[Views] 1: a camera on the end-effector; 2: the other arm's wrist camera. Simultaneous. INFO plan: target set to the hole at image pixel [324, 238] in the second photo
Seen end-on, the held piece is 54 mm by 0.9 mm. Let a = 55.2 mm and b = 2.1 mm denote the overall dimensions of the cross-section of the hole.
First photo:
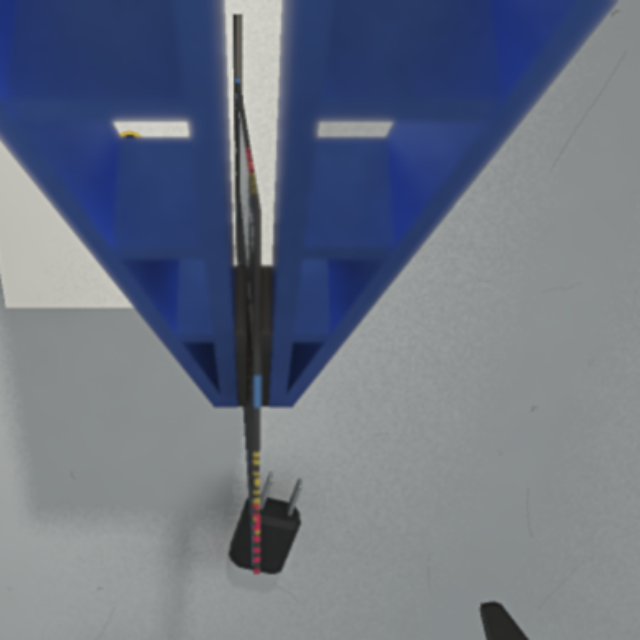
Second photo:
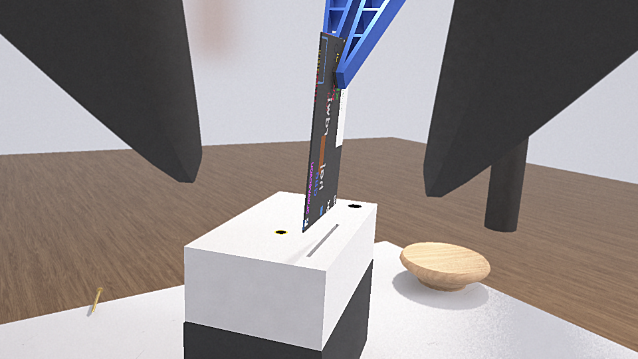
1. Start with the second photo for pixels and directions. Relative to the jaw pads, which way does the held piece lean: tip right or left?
Left
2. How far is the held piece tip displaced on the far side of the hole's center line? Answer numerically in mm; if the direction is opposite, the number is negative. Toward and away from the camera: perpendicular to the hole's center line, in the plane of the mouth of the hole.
-9.1
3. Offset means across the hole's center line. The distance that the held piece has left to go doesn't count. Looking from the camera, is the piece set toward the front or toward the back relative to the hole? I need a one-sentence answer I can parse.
It is set toward the front.
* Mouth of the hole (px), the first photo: (238, 147)
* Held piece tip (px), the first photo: (238, 208)
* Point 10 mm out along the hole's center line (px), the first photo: (238, 158)
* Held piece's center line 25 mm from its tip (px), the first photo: (241, 248)
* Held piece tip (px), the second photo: (320, 216)
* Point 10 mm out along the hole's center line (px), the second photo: (325, 220)
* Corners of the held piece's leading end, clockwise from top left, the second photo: (303, 231), (333, 204), (335, 204), (304, 232)
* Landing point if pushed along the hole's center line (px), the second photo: (319, 244)
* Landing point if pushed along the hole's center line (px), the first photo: (239, 188)
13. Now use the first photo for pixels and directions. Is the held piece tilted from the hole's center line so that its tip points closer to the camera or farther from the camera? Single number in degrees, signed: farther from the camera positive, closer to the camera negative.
0
